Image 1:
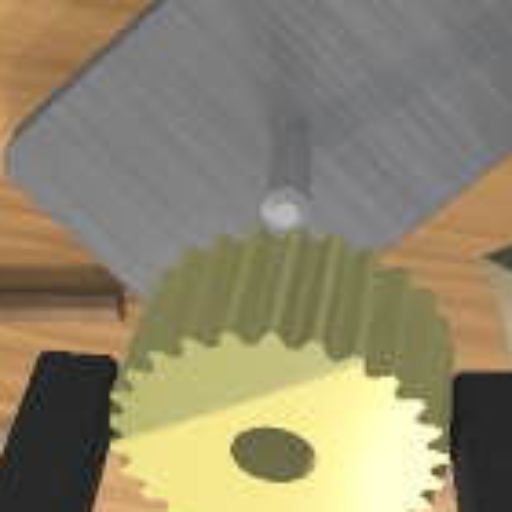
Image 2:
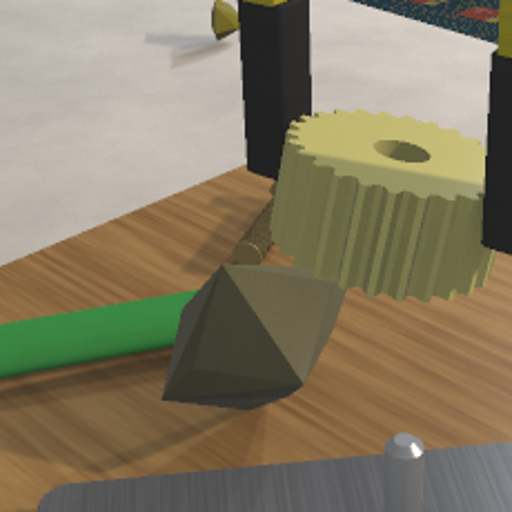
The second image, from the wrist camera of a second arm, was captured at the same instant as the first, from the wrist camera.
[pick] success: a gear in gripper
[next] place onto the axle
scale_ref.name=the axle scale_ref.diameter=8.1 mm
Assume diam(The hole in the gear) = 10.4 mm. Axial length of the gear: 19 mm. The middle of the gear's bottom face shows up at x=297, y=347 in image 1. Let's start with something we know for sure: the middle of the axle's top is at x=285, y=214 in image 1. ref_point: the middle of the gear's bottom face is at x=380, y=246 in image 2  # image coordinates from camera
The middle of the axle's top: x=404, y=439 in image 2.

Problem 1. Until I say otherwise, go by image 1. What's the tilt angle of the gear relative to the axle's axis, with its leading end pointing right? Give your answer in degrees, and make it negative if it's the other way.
+7

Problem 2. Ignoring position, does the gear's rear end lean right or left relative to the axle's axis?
left

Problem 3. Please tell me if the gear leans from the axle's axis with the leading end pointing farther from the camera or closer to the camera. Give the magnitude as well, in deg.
9° closer

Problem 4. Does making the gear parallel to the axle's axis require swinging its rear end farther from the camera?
no

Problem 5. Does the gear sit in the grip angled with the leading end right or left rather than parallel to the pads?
right

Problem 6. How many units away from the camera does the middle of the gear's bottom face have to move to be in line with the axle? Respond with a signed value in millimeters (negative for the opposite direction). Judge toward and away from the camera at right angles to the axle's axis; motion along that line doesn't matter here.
+5.6

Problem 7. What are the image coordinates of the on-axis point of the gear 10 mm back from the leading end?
x=285, y=402

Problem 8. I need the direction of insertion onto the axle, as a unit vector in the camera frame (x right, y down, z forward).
[0.07, -0.29, 0.95]

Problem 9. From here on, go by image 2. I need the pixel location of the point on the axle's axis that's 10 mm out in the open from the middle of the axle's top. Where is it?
x=405, y=399

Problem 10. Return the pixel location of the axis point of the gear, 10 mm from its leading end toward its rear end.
x=391, y=197

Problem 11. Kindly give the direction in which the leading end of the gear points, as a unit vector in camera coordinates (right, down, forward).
[-0.17, 0.89, 0.42]

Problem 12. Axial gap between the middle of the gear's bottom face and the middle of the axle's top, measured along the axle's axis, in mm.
46.3 mm

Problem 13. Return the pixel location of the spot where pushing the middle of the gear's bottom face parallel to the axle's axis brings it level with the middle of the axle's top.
x=378, y=448

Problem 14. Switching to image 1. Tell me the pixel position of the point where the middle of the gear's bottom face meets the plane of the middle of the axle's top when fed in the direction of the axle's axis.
x=302, y=185
